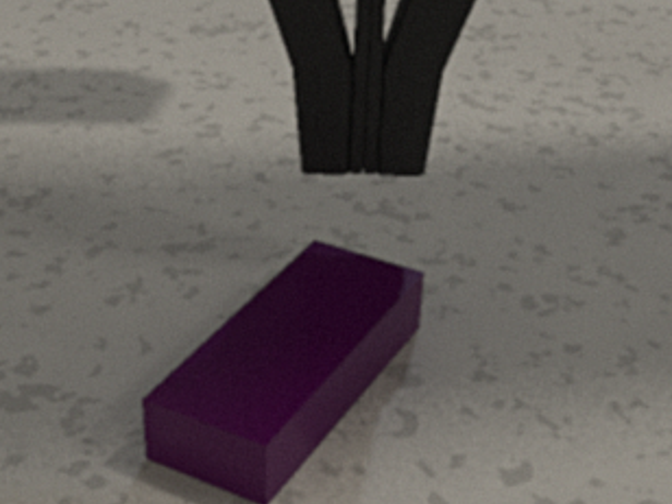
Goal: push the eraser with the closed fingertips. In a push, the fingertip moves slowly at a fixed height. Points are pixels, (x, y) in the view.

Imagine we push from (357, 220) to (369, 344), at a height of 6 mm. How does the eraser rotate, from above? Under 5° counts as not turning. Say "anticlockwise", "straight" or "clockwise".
clockwise
